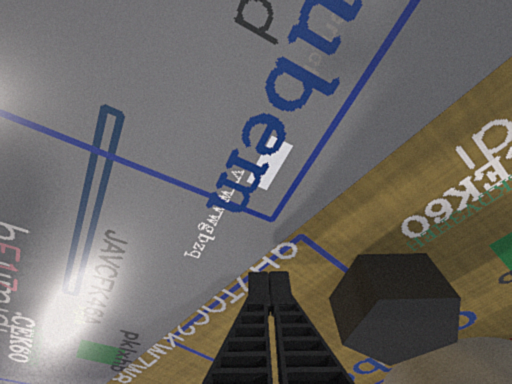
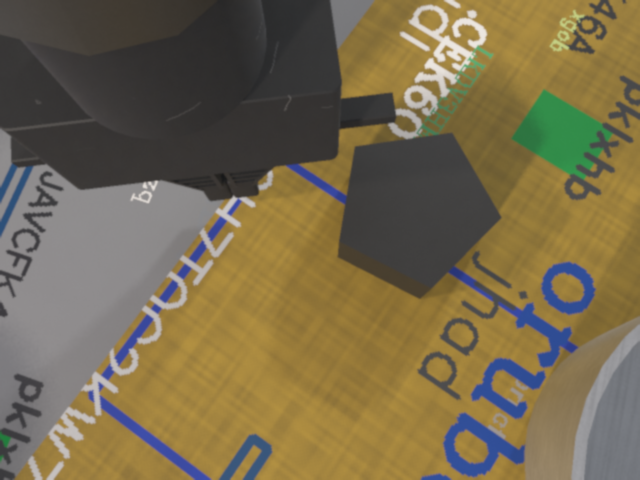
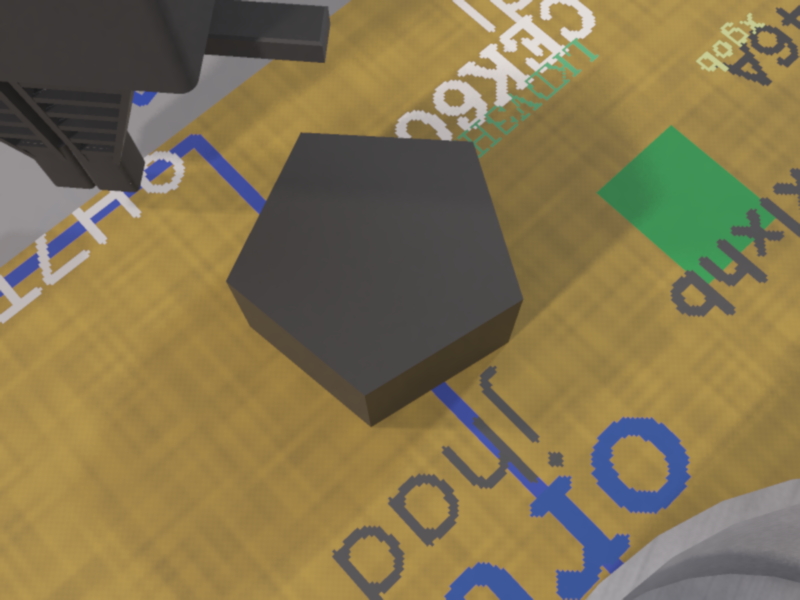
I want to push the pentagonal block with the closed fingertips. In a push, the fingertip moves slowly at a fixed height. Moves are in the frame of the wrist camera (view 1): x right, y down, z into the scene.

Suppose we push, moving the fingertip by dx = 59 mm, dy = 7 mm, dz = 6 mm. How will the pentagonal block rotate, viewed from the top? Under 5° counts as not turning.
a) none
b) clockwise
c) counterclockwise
b

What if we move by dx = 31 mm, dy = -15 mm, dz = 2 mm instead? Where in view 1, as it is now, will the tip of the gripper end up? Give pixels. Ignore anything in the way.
(325, 248)

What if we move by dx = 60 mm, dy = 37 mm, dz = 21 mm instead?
(366, 327)
